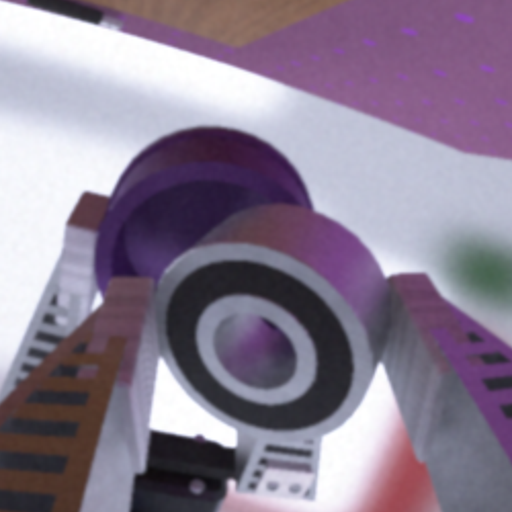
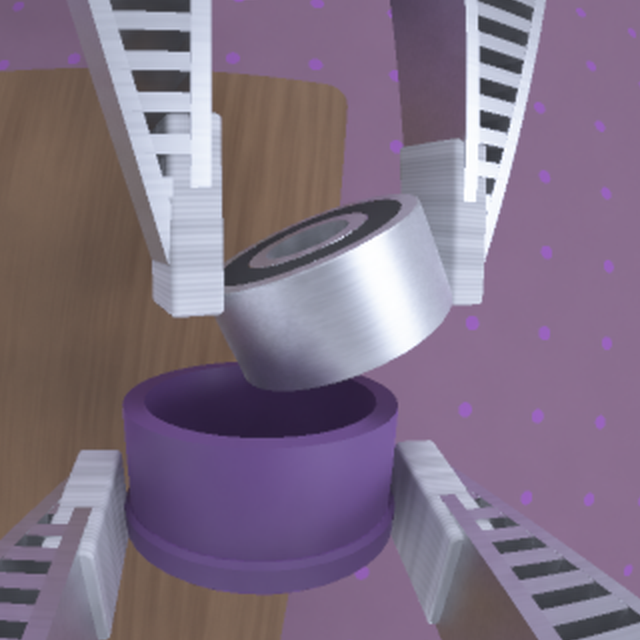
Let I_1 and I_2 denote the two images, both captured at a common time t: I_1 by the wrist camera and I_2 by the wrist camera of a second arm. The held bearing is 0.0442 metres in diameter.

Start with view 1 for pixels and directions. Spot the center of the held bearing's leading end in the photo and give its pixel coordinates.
(289, 303)
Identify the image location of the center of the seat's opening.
(208, 273)
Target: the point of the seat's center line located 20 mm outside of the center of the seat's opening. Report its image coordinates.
(205, 321)
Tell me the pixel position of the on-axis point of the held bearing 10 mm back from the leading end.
(272, 327)
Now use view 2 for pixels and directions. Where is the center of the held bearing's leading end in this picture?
(344, 326)
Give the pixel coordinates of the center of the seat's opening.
(260, 394)
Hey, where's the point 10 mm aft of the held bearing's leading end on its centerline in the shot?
(325, 281)
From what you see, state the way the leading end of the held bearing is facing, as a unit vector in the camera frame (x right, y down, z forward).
[0.44, 0.81, 0.38]
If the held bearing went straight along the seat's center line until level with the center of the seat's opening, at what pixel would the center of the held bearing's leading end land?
(342, 387)
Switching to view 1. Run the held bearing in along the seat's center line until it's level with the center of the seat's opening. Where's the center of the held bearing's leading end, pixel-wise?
(284, 275)
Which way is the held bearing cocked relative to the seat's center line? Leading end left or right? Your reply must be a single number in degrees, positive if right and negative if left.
26
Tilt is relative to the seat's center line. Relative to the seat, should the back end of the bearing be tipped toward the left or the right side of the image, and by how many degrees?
Toward the right side, 26 degrees
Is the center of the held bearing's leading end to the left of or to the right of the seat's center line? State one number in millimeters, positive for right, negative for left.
17.3
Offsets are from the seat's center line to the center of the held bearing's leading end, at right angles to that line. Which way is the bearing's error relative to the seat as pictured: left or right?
Right
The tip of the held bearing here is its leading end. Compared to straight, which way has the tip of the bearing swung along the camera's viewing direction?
Away from the camera
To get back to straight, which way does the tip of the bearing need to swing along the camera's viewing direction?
Toward the camera
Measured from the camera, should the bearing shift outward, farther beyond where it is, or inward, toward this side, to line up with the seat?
Inward
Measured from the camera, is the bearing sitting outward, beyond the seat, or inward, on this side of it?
Outward
